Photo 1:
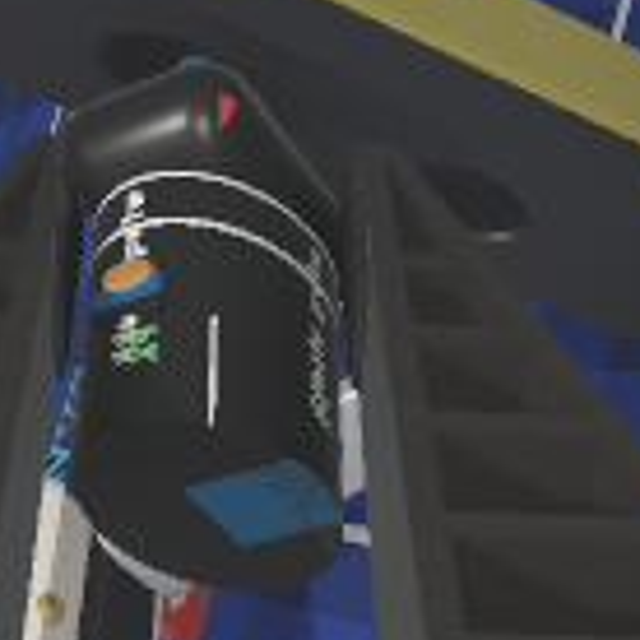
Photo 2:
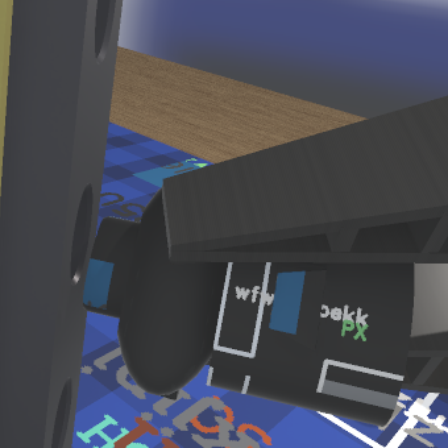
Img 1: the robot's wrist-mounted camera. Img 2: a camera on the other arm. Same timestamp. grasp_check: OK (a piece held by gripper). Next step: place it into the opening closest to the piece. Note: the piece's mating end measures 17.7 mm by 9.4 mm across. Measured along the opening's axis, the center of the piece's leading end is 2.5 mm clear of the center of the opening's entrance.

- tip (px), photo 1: x=221, y=103
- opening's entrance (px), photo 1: x=172, y=77
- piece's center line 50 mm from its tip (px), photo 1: x=211, y=478
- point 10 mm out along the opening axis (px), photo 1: x=169, y=141
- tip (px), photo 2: x=94, y=262
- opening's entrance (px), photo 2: x=81, y=234
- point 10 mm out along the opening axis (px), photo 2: x=135, y=246
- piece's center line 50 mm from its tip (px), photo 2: x=370, y=321
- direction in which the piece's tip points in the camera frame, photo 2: [-0.97, -0.18, 0.14]
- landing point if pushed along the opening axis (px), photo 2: x=81, y=259
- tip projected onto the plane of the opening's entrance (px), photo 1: x=222, y=88
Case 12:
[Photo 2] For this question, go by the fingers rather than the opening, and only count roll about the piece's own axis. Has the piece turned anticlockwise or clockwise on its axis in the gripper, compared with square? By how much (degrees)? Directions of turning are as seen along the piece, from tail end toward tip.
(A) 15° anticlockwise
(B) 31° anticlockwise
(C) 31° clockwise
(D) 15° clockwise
B
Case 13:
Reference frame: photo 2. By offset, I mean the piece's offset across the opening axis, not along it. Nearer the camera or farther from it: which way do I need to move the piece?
Nearer the camera.
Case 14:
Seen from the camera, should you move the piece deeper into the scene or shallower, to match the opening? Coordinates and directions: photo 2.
Shallower
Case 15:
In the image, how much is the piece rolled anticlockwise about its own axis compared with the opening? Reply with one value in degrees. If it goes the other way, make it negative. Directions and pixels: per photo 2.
-30
